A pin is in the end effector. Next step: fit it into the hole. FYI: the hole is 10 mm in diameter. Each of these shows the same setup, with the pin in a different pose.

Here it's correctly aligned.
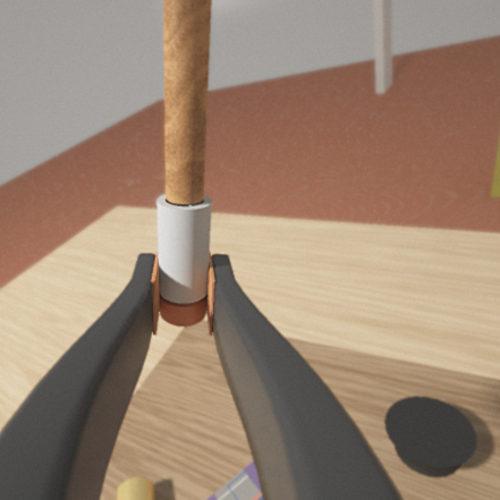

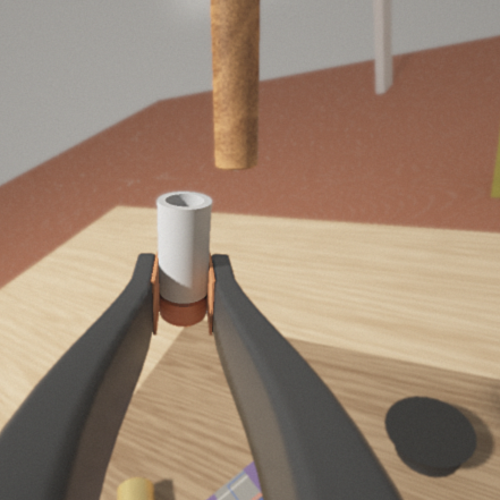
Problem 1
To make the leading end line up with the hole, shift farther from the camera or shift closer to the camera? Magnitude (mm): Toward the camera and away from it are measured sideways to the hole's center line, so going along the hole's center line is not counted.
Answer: Farther, 5 mm

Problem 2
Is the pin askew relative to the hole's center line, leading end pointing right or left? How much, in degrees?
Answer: Right, 5 degrees

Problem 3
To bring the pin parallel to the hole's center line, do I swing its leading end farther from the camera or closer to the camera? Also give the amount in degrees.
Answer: Farther, 4 degrees

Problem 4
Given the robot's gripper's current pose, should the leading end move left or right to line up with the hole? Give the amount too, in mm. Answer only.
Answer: Left, 12 mm

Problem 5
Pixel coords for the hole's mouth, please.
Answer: x=184, y=200

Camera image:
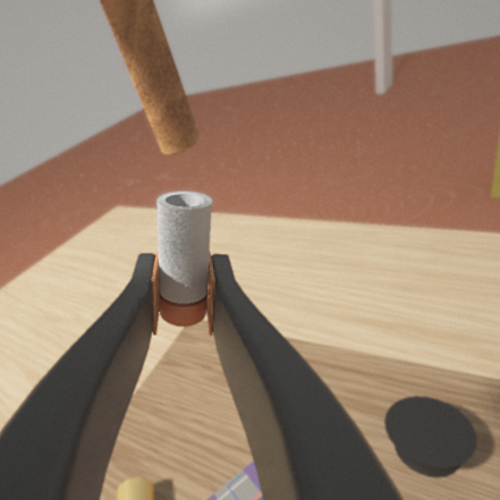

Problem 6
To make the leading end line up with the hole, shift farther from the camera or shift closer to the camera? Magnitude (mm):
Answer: Farther, 1 mm

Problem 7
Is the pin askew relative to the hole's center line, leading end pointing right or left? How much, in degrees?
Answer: Right, 21 degrees

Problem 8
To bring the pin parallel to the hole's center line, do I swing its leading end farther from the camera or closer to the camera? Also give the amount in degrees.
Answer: Closer, 7 degrees

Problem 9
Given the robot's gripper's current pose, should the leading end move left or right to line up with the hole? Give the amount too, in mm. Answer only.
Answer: Right, 1 mm

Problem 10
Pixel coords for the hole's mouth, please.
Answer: x=184, y=200

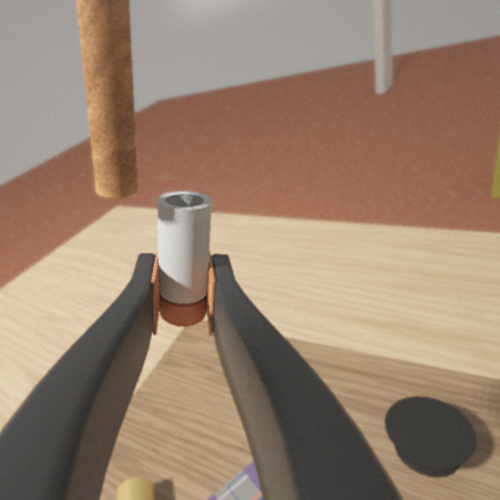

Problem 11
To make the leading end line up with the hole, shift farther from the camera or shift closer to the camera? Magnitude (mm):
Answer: Farther, 6 mm

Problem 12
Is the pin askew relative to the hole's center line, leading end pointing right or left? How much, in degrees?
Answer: 0 degrees

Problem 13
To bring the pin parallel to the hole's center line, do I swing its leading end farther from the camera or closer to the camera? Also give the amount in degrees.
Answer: 0 degrees

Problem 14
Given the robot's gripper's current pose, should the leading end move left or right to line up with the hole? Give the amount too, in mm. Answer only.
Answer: Right, 16 mm

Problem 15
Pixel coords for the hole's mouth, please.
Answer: x=184, y=200

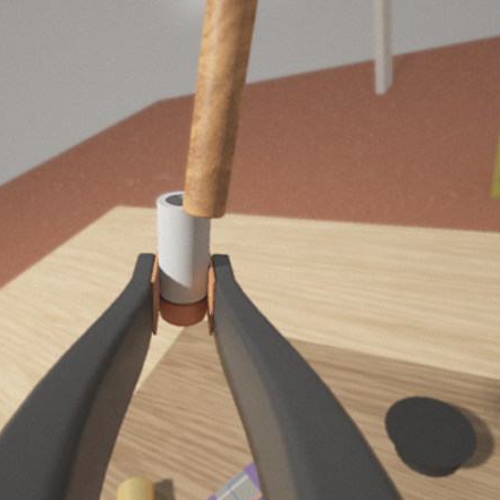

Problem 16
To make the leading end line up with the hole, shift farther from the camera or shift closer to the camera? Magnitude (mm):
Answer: Farther, 12 mm

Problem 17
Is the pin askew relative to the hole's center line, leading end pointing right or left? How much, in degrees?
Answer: Left, 6 degrees

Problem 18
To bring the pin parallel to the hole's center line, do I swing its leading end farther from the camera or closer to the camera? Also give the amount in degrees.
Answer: Farther, 9 degrees

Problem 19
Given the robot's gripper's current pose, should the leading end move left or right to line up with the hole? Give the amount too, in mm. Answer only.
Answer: Left, 5 mm

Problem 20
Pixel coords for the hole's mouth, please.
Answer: x=184, y=200

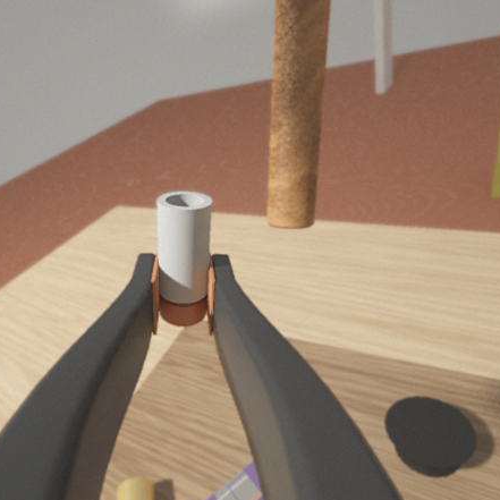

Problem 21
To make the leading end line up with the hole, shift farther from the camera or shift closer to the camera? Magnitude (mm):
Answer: Farther, 15 mm

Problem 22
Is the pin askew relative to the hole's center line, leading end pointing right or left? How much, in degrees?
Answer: Right, 4 degrees

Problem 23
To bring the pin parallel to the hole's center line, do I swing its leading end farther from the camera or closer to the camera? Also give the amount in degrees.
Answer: Farther, 12 degrees

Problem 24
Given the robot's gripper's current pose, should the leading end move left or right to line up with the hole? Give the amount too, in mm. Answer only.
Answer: Left, 25 mm

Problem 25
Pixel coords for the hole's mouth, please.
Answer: x=184, y=200

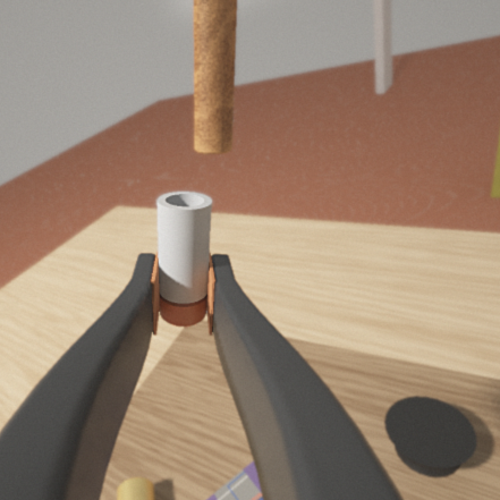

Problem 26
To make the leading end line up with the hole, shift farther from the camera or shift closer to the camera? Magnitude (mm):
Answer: Closer, 8 mm

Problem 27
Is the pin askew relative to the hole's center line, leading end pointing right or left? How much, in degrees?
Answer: Right, 2 degrees

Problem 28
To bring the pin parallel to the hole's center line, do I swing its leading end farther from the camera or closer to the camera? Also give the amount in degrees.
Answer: Farther, 2 degrees

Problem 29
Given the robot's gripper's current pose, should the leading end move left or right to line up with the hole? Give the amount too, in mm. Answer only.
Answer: Left, 7 mm

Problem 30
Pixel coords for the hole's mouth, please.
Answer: x=184, y=200

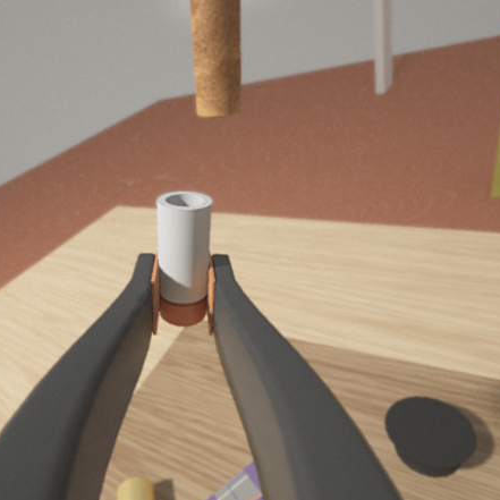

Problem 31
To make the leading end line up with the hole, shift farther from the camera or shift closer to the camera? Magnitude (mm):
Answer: Farther, 4 mm

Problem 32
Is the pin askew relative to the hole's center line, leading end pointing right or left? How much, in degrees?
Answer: Right, 6 degrees

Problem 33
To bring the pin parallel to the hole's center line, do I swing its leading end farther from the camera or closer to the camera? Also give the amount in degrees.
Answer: Closer, 1 degree

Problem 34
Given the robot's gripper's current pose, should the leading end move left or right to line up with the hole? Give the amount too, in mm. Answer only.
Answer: Left, 7 mm

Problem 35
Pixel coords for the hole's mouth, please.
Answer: x=184, y=200
